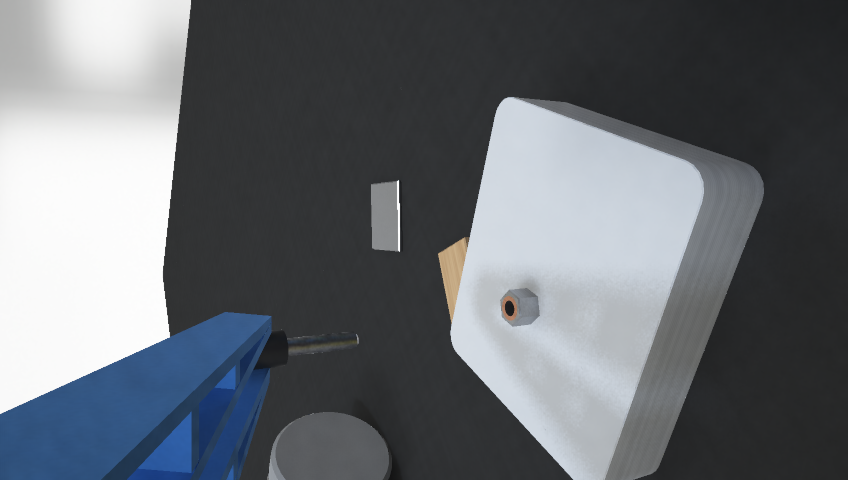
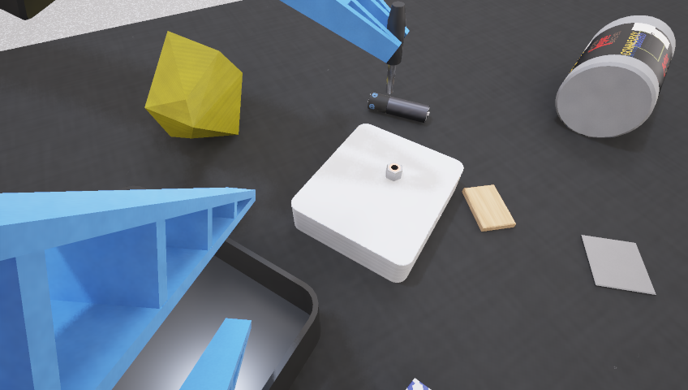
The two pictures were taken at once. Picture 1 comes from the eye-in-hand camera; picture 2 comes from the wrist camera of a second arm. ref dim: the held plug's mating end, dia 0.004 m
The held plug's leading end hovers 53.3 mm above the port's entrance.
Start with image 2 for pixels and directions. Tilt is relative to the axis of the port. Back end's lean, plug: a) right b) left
b
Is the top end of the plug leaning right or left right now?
Left
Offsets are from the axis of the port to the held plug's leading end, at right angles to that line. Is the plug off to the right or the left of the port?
It's off to the left.
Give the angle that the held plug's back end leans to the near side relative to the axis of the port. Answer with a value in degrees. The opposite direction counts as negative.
1
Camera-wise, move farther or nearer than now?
Nearer
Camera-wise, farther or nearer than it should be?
Farther
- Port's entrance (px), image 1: (509, 308)
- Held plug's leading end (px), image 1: (356, 339)
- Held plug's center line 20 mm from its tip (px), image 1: (273, 348)
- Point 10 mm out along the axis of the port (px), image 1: (481, 311)
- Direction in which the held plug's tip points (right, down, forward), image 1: [0.86, -0.02, 0.51]
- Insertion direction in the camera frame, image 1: [0.87, -0.04, 0.49]
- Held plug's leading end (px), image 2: (389, 92)
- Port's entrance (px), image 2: (394, 167)
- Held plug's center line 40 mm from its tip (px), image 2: (397, 13)
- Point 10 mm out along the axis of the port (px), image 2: (396, 156)
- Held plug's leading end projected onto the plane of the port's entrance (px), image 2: (379, 163)
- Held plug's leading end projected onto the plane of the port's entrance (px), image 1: (531, 317)
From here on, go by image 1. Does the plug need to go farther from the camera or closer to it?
Farther from the camera, by 9.6 mm.
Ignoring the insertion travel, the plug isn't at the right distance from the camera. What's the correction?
Move it farther from the camera.
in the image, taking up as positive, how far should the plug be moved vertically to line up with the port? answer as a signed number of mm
+3.4 mm
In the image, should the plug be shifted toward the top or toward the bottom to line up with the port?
Toward the top
